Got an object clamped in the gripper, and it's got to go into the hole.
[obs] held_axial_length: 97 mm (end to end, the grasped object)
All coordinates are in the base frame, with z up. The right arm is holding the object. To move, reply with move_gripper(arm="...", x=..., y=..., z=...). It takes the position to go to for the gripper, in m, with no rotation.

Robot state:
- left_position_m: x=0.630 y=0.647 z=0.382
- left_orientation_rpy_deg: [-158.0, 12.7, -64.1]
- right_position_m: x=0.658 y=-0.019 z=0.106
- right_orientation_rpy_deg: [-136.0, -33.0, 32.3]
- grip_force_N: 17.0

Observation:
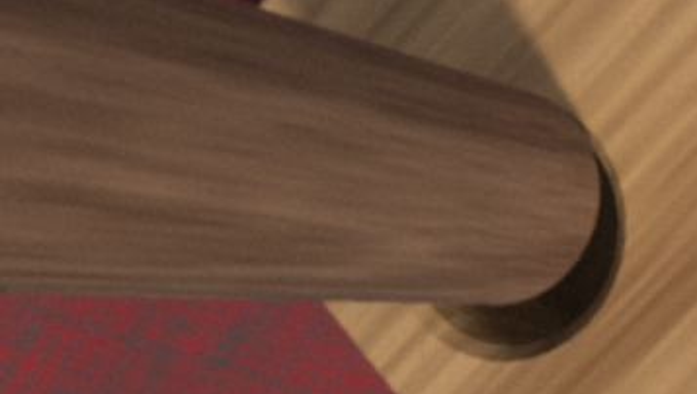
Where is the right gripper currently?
x=0.658 y=-0.019 z=0.106
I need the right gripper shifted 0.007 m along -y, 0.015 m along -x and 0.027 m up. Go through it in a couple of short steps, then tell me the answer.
Now at x=0.658 y=-0.019 z=0.106
Move by x=-0.015 y=-0.007 z=0.027
x: 0.658 - 0.015 = 0.643
y: -0.019 - 0.007 = -0.026
z: 0.106 + 0.027 = 0.133
=> move_gripper(arm="right", x=0.643, y=-0.026, z=0.133)
